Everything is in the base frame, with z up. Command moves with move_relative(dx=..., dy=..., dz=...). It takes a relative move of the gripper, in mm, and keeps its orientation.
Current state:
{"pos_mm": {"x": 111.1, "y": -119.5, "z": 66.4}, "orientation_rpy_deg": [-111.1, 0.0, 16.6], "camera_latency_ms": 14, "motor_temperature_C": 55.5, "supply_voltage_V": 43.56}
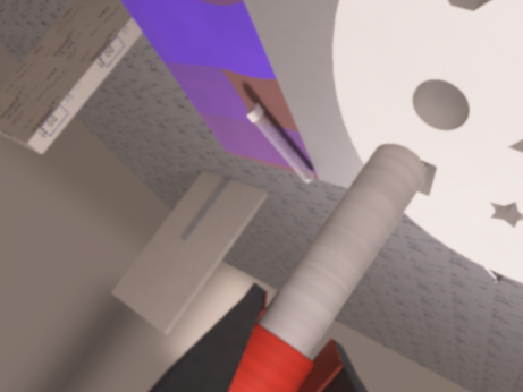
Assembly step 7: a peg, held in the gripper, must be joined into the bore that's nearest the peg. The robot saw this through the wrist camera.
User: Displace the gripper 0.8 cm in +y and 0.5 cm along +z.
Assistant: move_relative(dx=0.0, dy=8.0, dz=5.0)
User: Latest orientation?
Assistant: [-111.1, 0.0, 16.6]
